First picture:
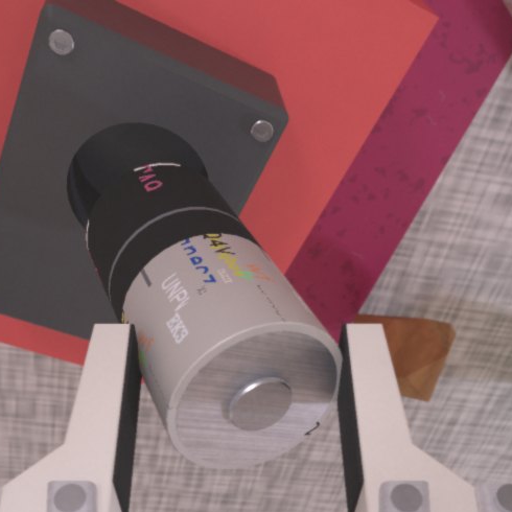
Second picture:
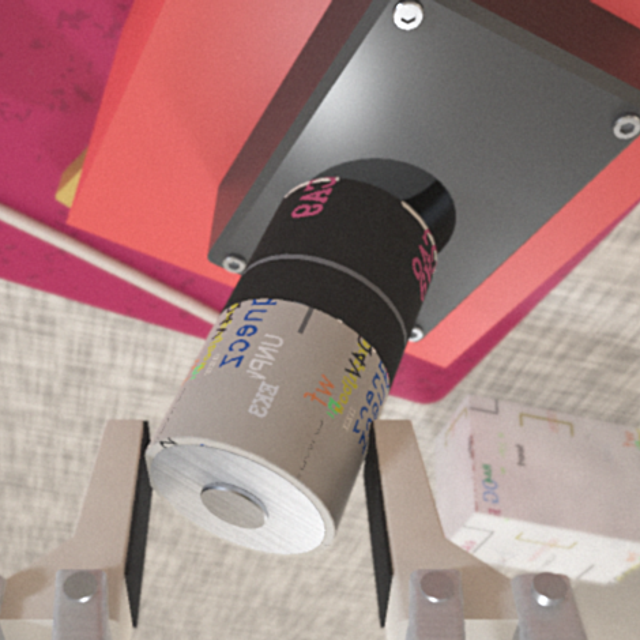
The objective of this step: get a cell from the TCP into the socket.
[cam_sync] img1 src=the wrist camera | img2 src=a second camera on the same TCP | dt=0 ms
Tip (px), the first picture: (157,230)
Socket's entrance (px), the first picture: (139,192)
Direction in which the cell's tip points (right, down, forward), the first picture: [-0.36, -0.62, 0.69]
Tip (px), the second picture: (354,243)
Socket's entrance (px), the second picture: (372,221)
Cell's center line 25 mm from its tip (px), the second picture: (311,337)
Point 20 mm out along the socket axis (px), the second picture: (371,295)
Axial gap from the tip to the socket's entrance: 11 mm
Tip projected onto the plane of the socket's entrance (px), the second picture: (355,205)
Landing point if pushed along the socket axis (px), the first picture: (157,207)
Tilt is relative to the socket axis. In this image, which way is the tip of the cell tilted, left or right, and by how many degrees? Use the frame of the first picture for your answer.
Left, 16.6 degrees
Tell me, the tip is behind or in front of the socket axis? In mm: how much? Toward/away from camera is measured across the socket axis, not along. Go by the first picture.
4 mm behind
